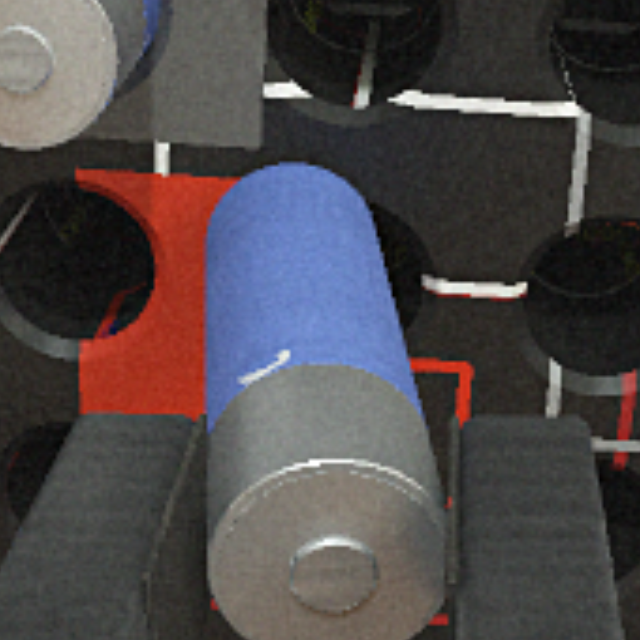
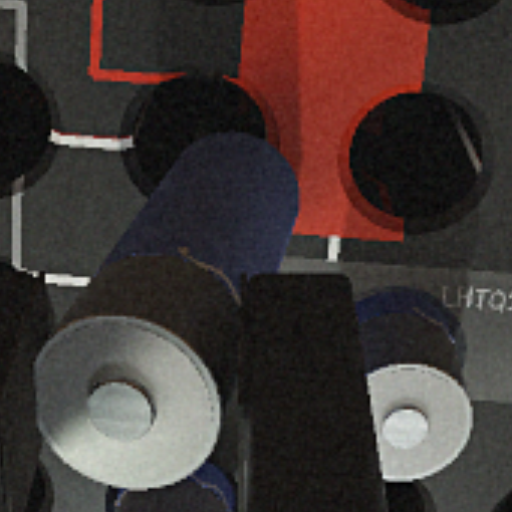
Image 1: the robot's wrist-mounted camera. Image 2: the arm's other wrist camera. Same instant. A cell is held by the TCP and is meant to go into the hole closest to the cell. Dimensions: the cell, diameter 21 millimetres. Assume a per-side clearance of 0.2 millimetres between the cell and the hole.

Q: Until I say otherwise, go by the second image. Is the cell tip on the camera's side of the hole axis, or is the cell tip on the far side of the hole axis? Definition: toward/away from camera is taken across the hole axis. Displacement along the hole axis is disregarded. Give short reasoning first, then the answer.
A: The second image: tip at (233, 195), hole at (199, 142)
The first image: tip at (290, 242), hole at (338, 290)
Let g be the gap along the axis, d the offset away from the second image's camera, and s the offset to the right in the second image
s ≈ 6.5 mm
In the second image it looks 7.1 mm out along the axis: 0.31 g + 0.95 d - 0.05 s = 7.1
In the first image it looks -5.0 mm out along the axis: 0.4 g - 0.92 d + 0.03 s = -5.0
Solving: g = 2.8 mm, d = 6.9 mm
So: far side
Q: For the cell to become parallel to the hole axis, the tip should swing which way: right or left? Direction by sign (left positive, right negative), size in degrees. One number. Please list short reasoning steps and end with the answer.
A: Tip at (233, 195)
50 mm back along its center line: (164, 327)
If it were straight, that would be at (220, 340)
The difference has a component of 57.5 px left
At about 8.43 px/mm, that's 57.5 / 8.43 = 6.8 mm
Its back end leans asin(6.8 / 50) = 8° that way, so its tip points right
So: 8
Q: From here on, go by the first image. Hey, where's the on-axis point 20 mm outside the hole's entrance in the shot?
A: (328, 359)
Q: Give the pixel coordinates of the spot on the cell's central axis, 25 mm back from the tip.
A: (301, 331)
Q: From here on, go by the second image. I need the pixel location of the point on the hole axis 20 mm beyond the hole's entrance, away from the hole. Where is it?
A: (190, 185)
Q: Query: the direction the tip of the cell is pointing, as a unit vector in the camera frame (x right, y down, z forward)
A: [0.15, -0.26, 0.95]
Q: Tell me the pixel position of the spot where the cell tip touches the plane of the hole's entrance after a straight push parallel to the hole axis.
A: (234, 189)
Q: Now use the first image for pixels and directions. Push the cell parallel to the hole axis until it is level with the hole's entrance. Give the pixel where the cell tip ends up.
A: (292, 233)
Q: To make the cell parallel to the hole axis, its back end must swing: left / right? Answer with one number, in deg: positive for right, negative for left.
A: -8
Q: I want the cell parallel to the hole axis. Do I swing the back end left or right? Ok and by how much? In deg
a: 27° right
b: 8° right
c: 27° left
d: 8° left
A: d
